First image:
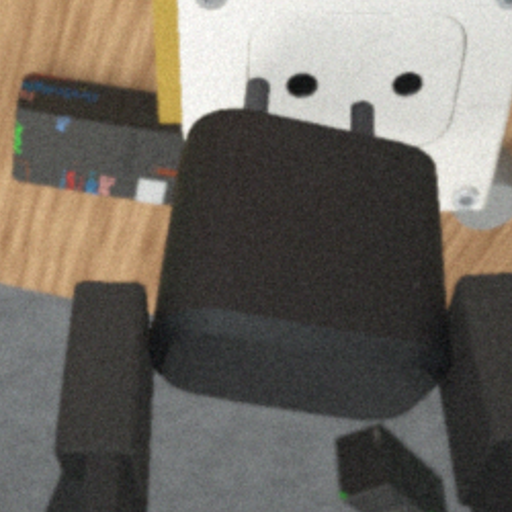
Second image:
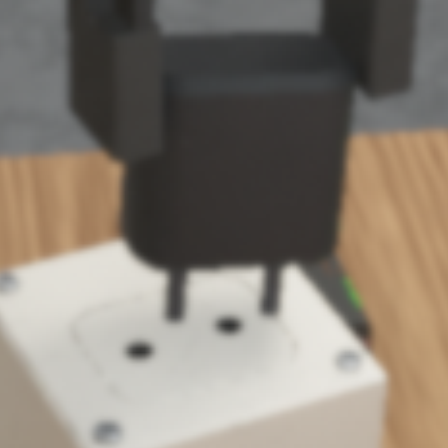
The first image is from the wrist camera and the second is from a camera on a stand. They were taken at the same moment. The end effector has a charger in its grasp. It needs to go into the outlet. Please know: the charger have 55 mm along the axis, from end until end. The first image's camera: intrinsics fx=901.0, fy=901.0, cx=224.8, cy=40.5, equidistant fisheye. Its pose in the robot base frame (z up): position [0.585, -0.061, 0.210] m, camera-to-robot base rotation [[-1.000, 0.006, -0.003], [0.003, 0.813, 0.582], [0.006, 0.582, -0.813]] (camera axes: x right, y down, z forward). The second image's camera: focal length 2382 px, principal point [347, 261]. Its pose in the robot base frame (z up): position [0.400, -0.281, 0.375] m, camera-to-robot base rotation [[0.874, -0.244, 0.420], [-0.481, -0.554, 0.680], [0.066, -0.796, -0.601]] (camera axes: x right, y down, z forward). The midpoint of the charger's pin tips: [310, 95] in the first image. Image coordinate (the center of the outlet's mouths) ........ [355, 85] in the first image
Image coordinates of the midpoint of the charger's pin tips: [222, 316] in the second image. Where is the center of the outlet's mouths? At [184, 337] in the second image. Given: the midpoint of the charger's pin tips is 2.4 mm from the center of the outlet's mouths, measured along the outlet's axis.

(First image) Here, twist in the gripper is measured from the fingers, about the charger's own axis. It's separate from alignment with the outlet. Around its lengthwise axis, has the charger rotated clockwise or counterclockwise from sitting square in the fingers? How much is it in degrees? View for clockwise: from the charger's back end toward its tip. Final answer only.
13° clockwise

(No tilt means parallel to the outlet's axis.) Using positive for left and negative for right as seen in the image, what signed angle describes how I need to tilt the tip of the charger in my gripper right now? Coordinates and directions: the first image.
7°

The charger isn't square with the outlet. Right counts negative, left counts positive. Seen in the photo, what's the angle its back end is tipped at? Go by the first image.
7°

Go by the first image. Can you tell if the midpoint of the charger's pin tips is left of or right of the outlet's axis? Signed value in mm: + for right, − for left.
-8.1

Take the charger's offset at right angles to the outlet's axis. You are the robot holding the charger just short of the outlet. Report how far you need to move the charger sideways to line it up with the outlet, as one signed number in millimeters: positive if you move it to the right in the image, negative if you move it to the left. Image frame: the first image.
+8.1 mm

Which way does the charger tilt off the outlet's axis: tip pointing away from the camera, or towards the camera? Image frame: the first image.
towards

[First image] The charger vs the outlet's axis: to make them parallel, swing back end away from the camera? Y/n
no

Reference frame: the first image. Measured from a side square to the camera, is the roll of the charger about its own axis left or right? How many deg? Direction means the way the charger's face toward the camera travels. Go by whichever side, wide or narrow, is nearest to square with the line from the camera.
15° right

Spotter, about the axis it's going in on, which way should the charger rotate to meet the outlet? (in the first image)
Counterclockwise
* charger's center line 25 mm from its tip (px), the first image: [305, 209]
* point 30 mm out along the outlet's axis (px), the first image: [377, 207]
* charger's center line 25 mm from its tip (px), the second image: [231, 200]
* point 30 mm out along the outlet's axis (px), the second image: [188, 210]
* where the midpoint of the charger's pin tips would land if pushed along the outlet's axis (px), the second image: [221, 326]
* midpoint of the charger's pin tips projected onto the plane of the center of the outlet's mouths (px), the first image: [309, 87]
